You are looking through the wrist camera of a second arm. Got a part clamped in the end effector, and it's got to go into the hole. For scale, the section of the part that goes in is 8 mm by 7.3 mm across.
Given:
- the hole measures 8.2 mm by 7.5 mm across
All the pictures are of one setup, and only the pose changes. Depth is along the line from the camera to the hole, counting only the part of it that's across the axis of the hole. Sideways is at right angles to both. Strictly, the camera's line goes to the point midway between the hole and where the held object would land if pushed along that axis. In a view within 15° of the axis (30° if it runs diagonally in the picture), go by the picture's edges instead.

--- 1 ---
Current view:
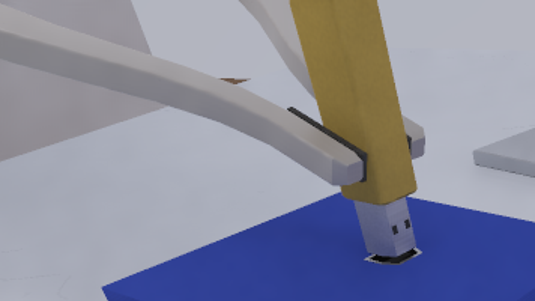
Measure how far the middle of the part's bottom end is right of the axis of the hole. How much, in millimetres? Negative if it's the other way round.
0
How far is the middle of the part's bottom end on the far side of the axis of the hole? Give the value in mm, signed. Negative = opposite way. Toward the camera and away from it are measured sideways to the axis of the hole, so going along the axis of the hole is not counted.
0
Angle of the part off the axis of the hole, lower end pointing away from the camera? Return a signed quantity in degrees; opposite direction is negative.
0
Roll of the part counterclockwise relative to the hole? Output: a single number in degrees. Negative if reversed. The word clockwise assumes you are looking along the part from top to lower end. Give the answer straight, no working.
0
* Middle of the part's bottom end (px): (394, 249)
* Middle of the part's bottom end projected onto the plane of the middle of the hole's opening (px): (395, 254)

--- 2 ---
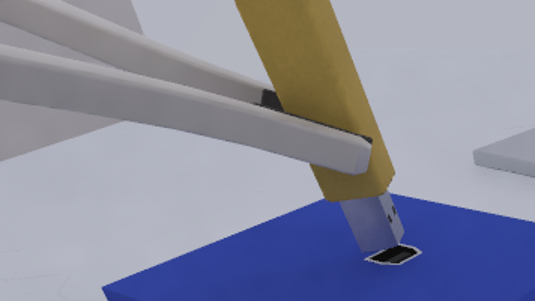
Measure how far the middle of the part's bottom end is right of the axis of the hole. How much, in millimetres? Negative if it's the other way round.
-2
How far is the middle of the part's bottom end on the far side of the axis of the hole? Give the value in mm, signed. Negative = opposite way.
-2
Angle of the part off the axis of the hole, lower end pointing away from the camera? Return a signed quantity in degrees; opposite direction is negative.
4
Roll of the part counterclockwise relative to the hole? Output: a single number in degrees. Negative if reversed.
30
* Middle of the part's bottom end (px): (384, 241)
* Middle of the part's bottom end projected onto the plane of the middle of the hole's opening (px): (389, 260)

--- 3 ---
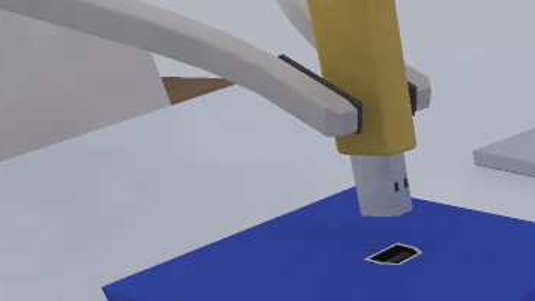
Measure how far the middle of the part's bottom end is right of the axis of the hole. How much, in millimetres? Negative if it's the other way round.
1
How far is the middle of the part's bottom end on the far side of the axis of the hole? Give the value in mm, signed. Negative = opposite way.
-4
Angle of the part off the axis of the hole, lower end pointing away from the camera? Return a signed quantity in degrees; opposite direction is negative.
-6
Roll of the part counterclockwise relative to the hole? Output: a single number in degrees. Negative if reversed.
16
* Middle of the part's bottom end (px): (389, 212)
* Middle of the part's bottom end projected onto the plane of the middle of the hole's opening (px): (401, 262)

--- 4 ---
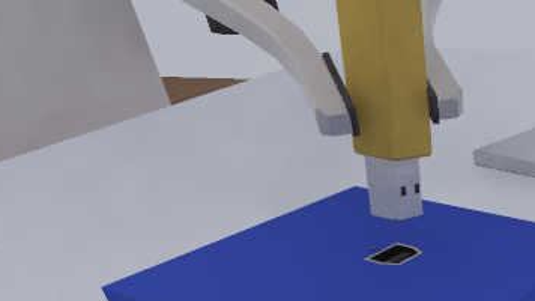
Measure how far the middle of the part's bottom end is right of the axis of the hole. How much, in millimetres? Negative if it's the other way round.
3
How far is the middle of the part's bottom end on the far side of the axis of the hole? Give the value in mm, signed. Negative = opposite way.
-3
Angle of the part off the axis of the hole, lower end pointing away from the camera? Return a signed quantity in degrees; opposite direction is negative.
-6
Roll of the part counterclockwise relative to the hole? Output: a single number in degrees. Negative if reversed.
-1
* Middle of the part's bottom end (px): (399, 215)
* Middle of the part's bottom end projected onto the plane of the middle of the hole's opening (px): (409, 258)

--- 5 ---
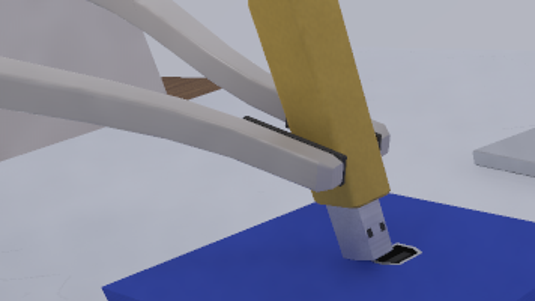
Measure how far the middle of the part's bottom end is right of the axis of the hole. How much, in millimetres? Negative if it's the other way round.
-5
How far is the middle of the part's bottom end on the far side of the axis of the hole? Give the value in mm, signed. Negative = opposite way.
-1
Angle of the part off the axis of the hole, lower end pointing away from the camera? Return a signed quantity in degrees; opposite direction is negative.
-1
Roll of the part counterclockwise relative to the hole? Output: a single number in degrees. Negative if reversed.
3
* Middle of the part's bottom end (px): (370, 253)
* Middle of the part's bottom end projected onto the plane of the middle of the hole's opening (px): (372, 260)

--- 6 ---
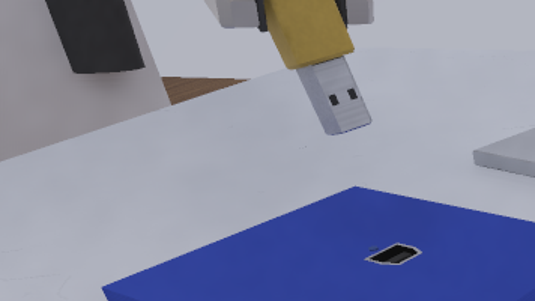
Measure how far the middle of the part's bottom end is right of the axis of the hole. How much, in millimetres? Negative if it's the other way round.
-2
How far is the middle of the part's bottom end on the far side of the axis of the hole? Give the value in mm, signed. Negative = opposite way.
-3
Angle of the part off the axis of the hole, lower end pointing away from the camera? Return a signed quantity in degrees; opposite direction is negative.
-8
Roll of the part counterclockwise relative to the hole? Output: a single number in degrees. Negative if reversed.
-23
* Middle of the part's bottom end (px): (351, 128)
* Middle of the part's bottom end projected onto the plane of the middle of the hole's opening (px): (385, 262)
